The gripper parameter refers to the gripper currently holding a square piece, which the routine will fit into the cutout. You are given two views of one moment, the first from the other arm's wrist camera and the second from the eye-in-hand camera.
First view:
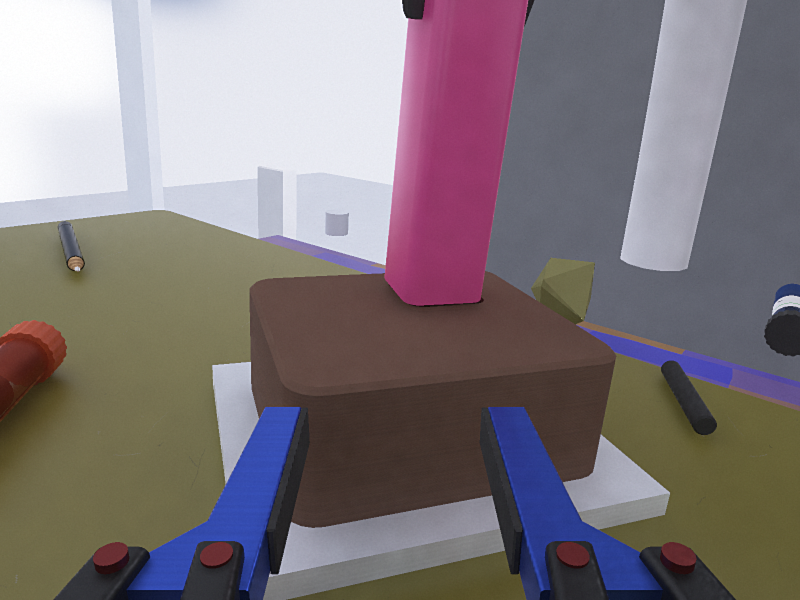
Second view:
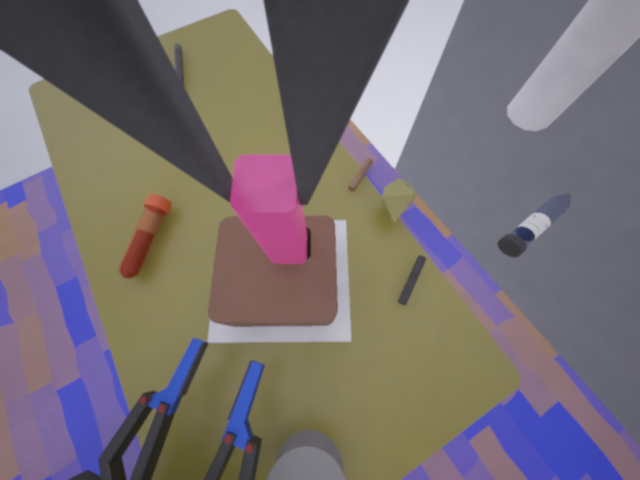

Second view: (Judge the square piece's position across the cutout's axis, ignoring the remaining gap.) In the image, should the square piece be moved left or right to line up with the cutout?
Right

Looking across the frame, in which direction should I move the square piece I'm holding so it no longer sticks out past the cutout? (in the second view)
To the right.

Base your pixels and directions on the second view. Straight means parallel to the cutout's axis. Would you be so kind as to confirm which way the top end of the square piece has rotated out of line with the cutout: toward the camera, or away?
Toward

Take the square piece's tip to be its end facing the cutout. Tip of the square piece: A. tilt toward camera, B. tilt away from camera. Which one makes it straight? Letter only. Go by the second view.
A

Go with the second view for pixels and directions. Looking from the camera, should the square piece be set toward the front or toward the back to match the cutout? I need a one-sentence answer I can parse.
It should be set toward the back.
